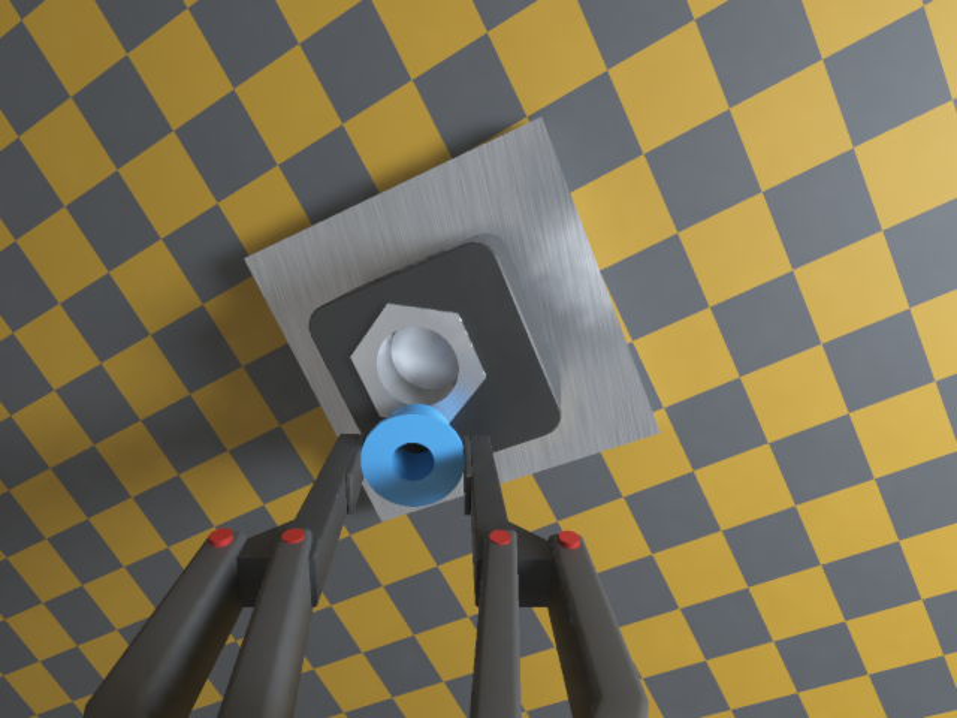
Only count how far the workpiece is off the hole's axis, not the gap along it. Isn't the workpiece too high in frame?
No
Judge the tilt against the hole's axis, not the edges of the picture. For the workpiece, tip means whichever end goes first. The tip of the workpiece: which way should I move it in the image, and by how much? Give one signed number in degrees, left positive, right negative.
-10°
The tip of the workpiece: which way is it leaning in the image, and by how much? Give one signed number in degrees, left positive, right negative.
10°
